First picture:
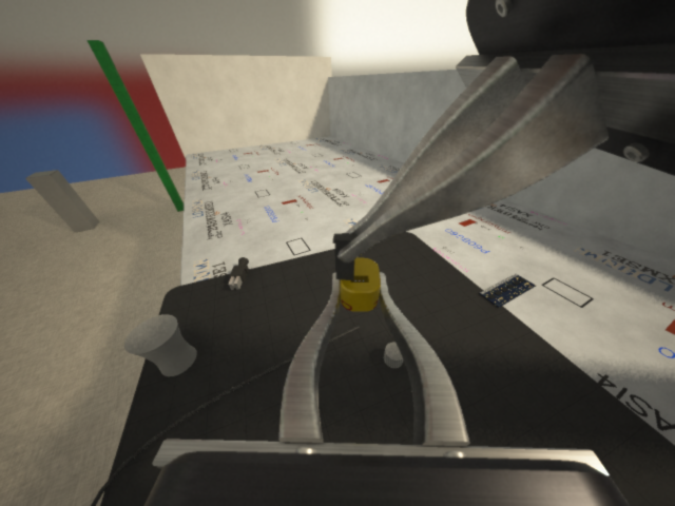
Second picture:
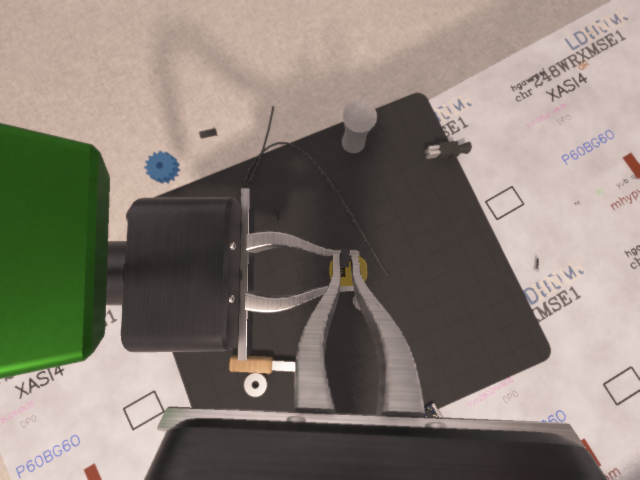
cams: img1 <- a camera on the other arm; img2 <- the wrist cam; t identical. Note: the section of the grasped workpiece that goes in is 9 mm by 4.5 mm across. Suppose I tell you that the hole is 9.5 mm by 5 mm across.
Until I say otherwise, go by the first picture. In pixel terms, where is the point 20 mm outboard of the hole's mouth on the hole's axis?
(361, 248)

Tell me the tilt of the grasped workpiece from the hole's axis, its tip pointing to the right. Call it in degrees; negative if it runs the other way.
0

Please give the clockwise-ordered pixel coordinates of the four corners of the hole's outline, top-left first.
(350, 275), (368, 275), (369, 282), (350, 282)

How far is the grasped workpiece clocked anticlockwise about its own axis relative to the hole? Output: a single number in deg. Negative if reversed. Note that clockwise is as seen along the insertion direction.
-5

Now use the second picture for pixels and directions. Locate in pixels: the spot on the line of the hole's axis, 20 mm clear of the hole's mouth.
(343, 270)

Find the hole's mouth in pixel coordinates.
(342, 270)

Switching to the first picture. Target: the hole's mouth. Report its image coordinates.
(359, 279)

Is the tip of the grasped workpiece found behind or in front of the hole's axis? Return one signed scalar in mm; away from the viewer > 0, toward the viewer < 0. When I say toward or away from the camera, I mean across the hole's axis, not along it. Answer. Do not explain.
0.2

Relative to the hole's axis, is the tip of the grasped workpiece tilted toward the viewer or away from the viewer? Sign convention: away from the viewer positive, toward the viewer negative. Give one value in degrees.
0

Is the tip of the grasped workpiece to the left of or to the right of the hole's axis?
left

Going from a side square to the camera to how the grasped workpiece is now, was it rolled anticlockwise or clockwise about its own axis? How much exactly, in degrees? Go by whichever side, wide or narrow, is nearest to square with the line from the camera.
5° clockwise

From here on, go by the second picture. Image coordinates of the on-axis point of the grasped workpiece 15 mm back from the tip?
(344, 258)

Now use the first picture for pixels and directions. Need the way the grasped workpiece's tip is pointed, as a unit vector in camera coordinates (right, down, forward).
[0.02, 0.74, 0.68]

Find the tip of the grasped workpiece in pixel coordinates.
(345, 277)

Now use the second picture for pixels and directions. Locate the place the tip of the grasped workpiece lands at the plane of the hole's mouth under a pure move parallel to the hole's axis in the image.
(342, 259)

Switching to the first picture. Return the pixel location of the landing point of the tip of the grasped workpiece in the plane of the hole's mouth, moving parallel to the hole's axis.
(345, 278)

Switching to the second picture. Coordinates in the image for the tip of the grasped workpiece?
(342, 259)
